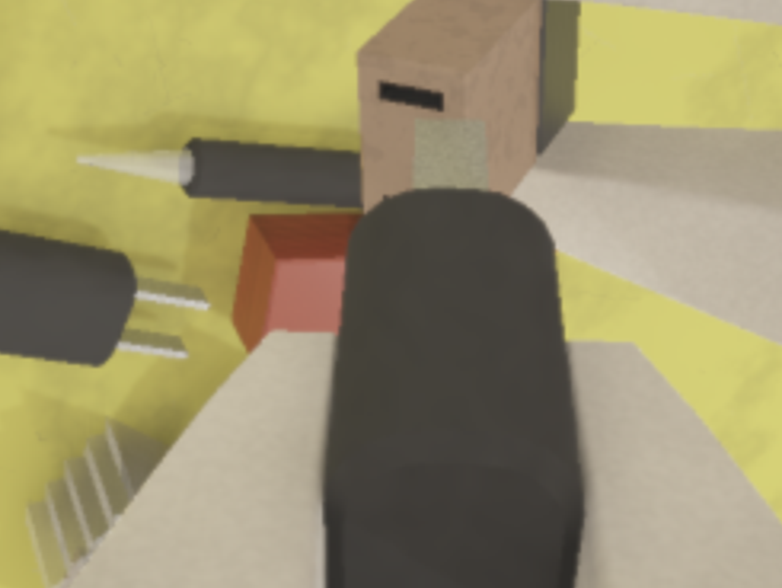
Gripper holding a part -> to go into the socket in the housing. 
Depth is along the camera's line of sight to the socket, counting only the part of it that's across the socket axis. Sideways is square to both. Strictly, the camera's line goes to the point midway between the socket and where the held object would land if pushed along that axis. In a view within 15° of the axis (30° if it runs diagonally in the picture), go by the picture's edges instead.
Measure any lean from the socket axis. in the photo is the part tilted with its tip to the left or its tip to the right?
left
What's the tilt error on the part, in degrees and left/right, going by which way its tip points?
20° left
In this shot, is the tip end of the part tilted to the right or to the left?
It's tilted to the left.
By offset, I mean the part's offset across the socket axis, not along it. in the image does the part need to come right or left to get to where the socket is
left
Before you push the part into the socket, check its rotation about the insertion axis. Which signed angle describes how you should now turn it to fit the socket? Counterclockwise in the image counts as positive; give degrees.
+3°
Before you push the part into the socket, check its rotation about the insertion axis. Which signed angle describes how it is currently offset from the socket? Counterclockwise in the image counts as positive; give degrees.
-3°
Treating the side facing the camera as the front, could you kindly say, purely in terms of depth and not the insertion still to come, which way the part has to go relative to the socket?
Toward the back
